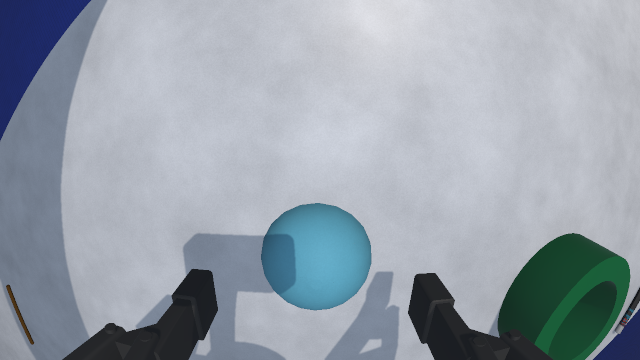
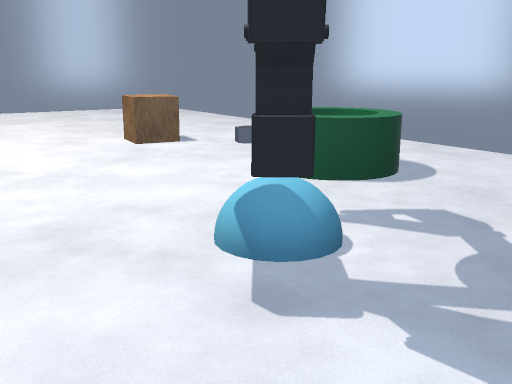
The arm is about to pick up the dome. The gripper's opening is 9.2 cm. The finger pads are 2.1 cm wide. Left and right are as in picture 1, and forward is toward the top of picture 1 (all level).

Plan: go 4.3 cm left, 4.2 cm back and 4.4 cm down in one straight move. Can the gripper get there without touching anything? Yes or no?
No
